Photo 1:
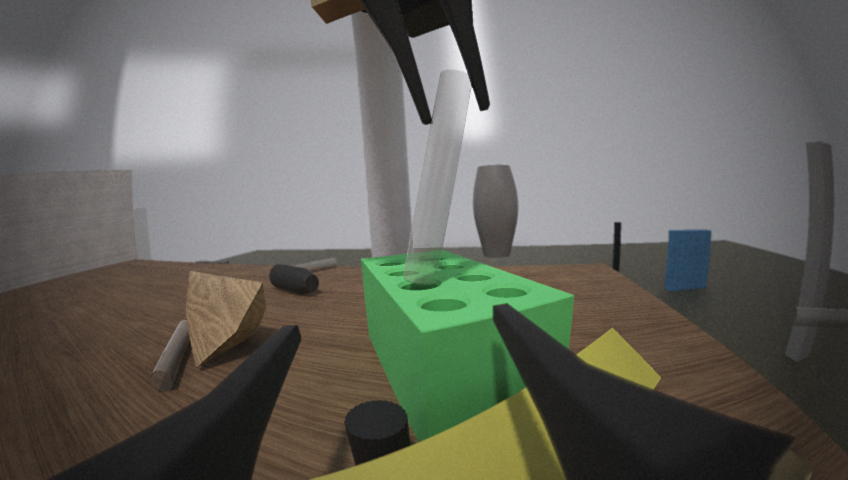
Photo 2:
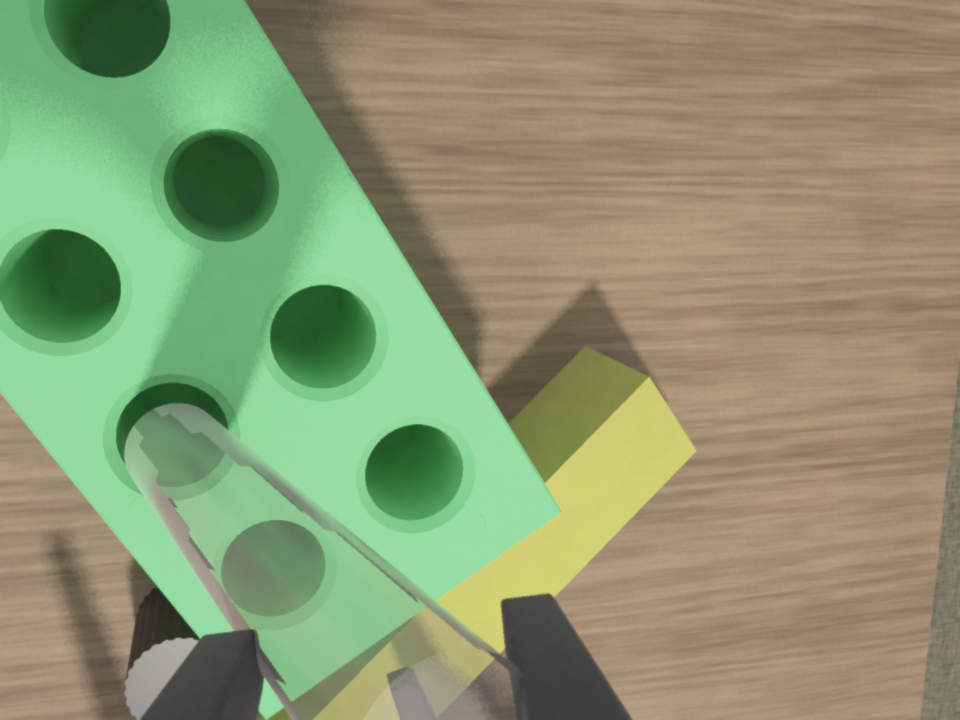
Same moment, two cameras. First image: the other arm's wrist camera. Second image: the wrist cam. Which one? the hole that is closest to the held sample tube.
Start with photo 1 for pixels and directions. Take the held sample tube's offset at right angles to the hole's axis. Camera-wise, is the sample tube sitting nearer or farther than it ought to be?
nearer

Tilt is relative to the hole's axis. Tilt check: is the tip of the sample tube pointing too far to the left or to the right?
left

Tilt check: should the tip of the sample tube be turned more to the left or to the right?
right
